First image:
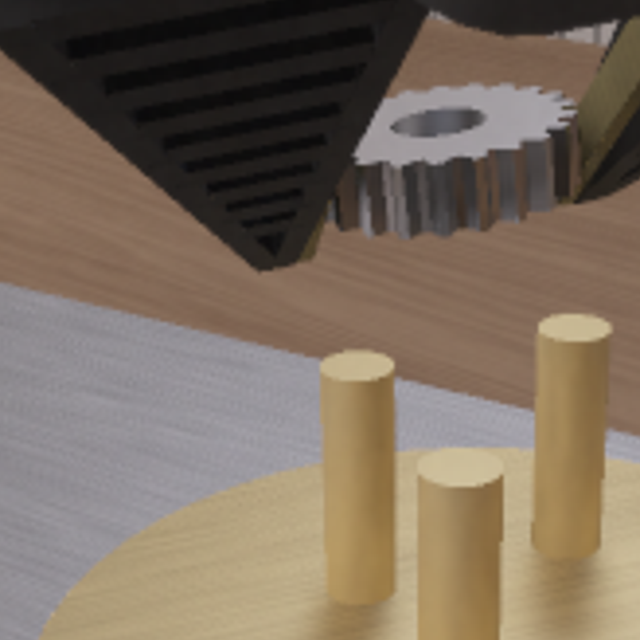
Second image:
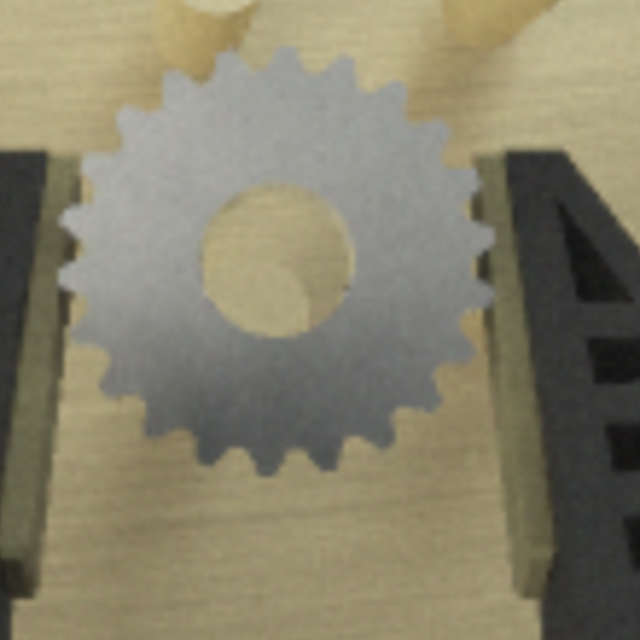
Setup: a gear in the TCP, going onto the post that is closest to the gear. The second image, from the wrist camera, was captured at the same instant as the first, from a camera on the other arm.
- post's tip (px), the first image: [460, 466]
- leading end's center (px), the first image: [445, 190]
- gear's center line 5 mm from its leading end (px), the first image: [441, 147]
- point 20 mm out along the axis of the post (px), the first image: [461, 310]
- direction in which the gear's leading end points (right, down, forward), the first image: [0.14, 0.89, 0.43]
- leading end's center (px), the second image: [276, 266]
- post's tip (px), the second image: [253, 313]
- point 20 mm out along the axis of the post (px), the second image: [274, 307]
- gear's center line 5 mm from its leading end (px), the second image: [276, 262]
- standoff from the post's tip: 34 mm
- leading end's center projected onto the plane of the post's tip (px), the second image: [240, 285]
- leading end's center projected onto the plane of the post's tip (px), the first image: [444, 458]
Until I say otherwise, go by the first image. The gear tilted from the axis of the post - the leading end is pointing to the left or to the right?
right
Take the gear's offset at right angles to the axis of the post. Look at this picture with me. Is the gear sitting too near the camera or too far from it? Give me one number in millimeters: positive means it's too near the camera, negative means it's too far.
-2 mm
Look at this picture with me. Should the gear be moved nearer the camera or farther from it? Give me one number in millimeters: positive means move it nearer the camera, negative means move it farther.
+2 mm
